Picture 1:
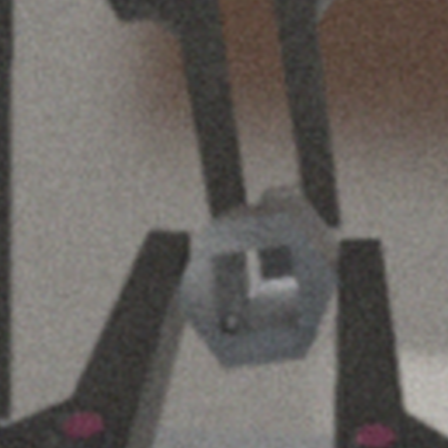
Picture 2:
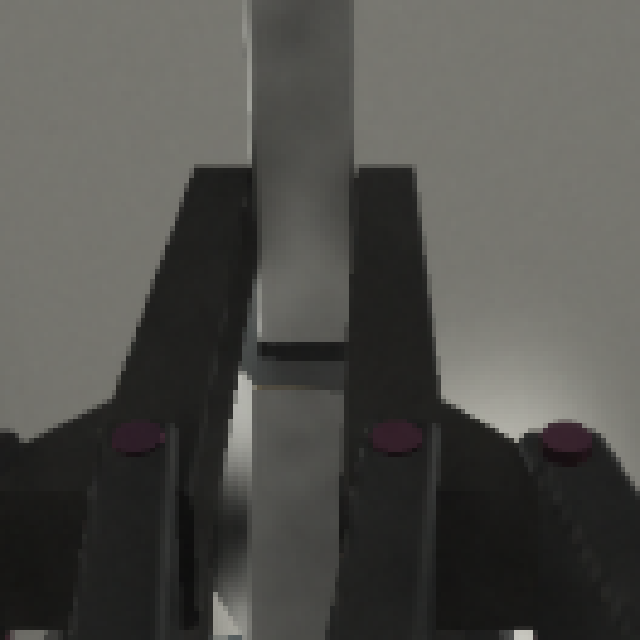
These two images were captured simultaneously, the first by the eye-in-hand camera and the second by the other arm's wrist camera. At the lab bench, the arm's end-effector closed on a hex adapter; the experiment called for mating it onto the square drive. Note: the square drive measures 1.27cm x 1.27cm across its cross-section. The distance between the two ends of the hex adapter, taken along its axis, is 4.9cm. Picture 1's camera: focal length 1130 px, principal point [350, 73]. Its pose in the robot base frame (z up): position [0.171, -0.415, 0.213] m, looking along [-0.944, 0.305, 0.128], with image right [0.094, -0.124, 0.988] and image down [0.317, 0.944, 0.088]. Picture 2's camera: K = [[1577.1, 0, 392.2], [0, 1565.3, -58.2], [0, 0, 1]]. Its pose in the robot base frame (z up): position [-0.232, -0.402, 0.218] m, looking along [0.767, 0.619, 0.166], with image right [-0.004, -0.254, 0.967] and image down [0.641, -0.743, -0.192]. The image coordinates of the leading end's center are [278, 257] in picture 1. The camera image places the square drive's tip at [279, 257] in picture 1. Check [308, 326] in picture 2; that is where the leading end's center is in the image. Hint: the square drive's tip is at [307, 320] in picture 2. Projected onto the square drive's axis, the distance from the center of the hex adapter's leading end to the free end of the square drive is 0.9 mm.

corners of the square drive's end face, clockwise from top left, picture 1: [250, 235], [301, 229], [307, 280], [256, 286]
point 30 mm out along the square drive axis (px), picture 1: [274, 273]
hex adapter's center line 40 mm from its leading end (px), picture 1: [261, 283]
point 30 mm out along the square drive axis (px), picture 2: [311, 482]
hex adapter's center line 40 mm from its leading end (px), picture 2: [300, 535]
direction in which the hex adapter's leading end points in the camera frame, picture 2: [0.05, -0.88, -0.47]
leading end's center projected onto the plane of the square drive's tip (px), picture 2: [307, 320]
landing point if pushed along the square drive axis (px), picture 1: [278, 257]
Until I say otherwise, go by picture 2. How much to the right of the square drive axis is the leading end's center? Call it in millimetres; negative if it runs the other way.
0.0
